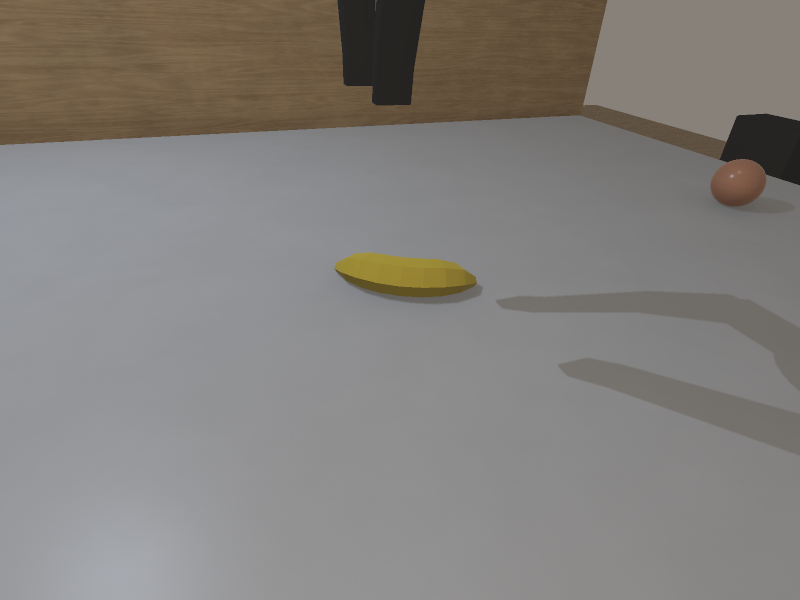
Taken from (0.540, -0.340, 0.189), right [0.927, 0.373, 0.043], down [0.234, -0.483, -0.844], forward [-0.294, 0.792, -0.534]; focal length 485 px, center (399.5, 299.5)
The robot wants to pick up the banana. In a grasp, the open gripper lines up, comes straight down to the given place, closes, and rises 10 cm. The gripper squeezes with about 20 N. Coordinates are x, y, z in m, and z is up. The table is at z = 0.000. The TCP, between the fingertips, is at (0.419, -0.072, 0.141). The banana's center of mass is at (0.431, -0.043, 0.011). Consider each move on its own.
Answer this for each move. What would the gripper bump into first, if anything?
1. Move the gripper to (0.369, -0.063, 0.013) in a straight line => Nothing
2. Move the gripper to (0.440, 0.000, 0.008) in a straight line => The banana
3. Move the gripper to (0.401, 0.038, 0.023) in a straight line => Nothing
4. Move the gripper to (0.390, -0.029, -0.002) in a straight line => The banana
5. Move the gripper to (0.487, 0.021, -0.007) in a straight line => The table
